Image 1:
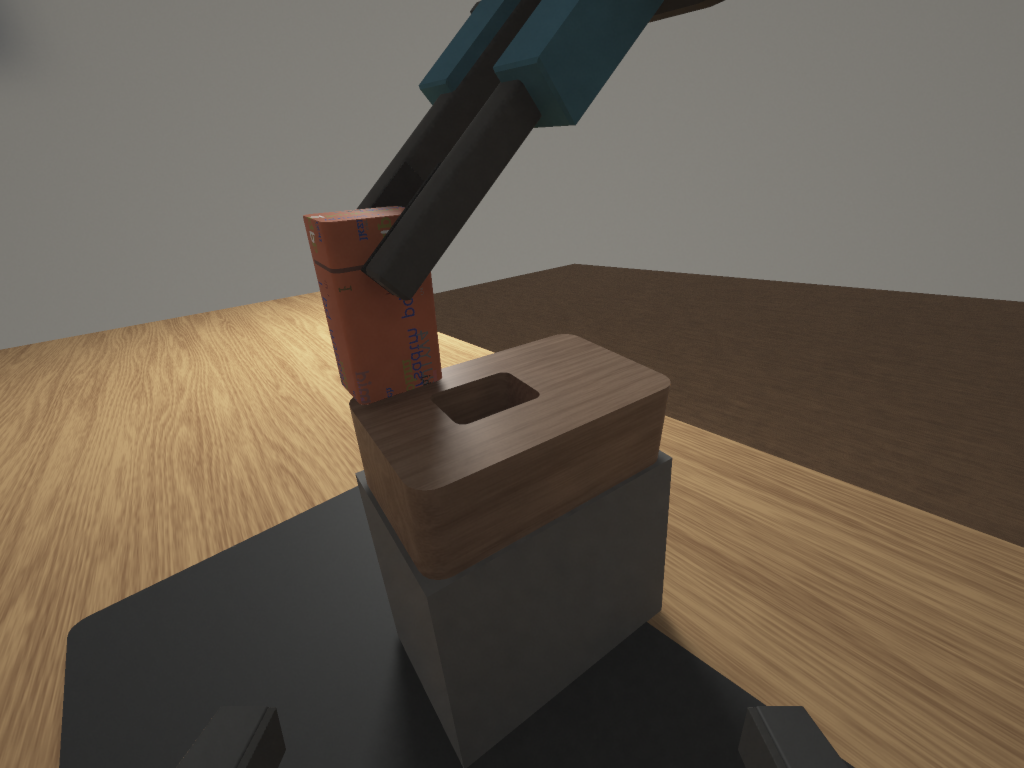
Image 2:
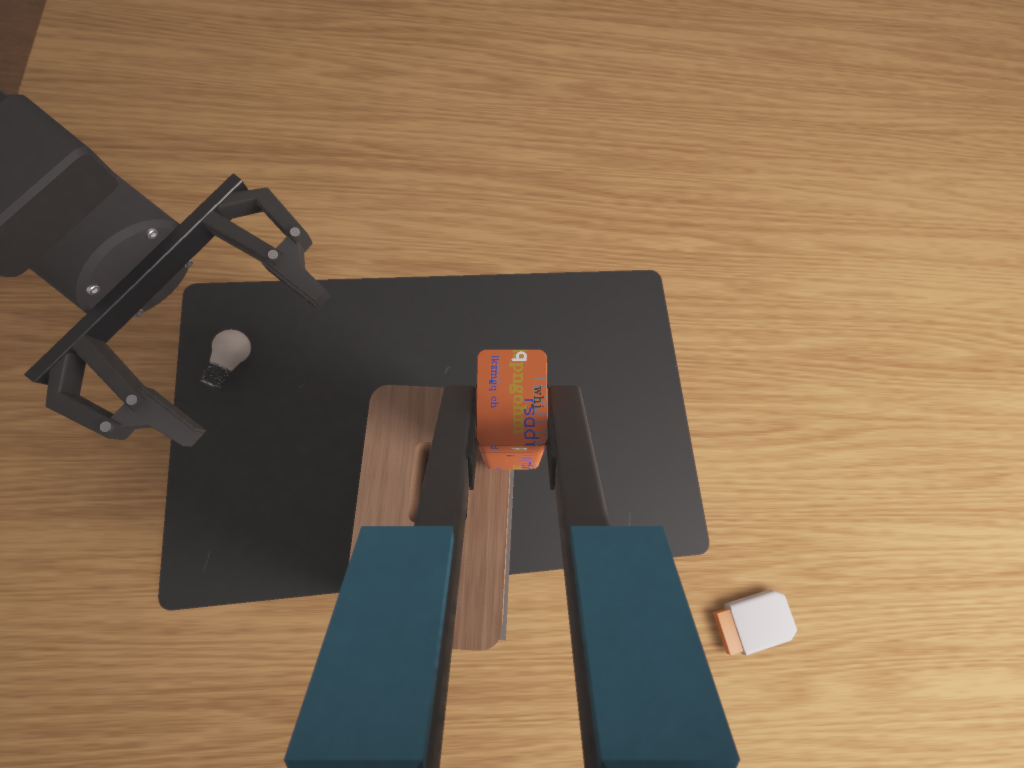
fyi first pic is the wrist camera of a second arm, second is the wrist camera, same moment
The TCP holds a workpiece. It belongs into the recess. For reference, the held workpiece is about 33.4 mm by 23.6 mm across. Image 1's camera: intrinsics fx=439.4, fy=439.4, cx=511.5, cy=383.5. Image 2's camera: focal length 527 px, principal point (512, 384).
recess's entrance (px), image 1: (485, 395)
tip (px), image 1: (392, 380)
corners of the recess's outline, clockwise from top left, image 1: (426, 396), (505, 370), (544, 395), (459, 427)
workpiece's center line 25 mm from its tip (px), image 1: (382, 319)
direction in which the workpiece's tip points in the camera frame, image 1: [0.02, 0.88, 0.48]
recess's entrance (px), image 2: (440, 482)
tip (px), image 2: (511, 431)
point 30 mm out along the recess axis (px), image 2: (429, 474)
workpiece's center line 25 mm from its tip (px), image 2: (511, 419)
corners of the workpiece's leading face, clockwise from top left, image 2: (485, 395), (538, 395), (539, 469), (484, 469)
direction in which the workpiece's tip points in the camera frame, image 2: [0.00, 0.28, 0.96]
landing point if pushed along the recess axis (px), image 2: (511, 432)
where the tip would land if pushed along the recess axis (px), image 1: (392, 382)
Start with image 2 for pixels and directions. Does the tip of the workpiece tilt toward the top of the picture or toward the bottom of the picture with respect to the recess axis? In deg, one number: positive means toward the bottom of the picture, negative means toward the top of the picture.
0
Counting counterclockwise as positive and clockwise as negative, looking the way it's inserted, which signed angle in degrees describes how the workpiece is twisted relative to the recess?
3°
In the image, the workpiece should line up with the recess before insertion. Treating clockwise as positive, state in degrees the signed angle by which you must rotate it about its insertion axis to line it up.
+3°
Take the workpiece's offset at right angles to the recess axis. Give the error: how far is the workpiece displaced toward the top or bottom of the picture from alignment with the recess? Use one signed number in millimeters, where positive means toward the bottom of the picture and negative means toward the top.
-22.2 mm
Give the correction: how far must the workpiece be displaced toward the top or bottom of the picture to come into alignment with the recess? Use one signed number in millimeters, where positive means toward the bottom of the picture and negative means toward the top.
+22.2 mm
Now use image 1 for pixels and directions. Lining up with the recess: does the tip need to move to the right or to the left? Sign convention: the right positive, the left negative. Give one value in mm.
+33.5
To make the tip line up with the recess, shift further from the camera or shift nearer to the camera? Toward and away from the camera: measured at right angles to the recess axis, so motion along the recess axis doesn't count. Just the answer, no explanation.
nearer
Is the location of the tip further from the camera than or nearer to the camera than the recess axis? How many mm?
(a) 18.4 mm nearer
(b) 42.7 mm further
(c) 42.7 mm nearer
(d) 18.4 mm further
d
